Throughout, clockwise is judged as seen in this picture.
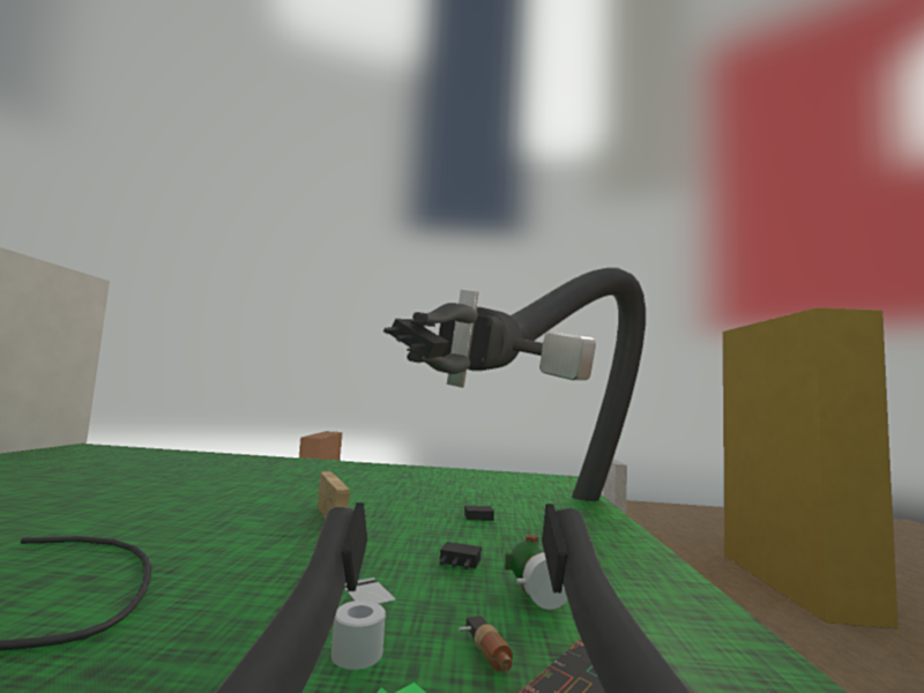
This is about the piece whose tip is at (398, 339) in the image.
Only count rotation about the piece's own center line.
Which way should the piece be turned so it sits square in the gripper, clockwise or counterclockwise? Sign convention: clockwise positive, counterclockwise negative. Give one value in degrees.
-20.5
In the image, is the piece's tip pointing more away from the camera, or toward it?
Toward
